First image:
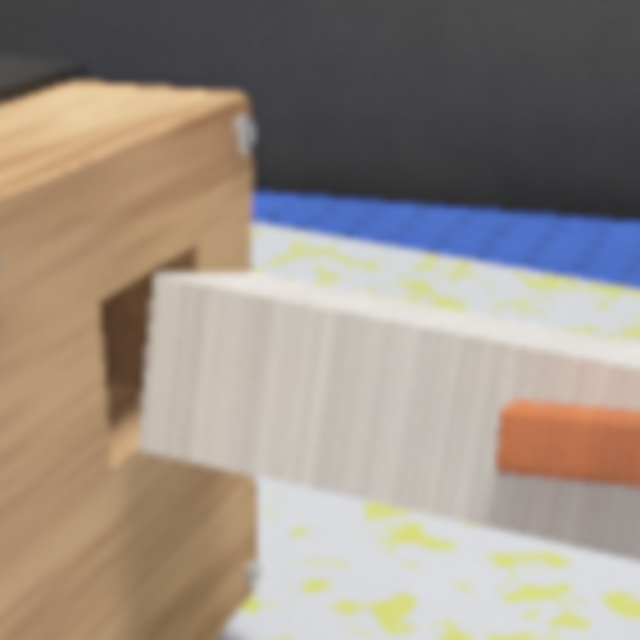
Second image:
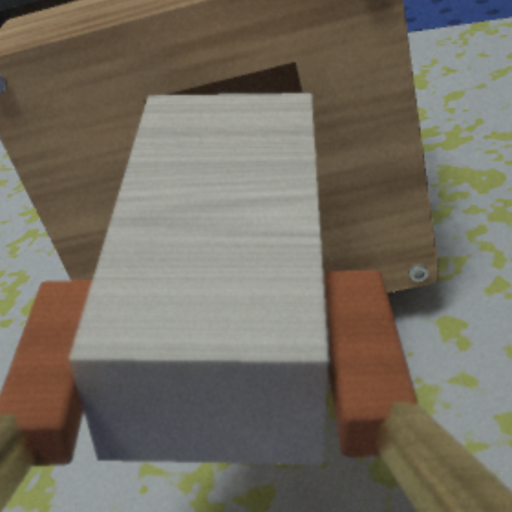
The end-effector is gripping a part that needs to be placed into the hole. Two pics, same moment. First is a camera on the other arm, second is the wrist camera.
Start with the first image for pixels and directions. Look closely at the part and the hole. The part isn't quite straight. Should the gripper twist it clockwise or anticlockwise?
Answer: anticlockwise

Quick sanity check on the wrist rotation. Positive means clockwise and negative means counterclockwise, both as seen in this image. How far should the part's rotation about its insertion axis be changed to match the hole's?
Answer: -13°

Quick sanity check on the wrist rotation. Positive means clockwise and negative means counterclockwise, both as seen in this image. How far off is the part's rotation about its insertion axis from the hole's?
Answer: 13°

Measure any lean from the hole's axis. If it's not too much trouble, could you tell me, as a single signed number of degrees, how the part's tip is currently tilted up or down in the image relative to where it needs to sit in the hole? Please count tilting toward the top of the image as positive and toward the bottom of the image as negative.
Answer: +5°

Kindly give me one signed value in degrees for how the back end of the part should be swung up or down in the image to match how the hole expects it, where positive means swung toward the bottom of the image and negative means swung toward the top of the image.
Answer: -5°

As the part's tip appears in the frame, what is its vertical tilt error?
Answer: Tip tilted up

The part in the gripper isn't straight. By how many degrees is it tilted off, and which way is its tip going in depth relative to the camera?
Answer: 2°, tip away from the camera

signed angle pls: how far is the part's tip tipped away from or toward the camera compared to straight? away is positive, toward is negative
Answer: +2°

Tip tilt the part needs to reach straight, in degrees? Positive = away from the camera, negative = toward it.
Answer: -2°
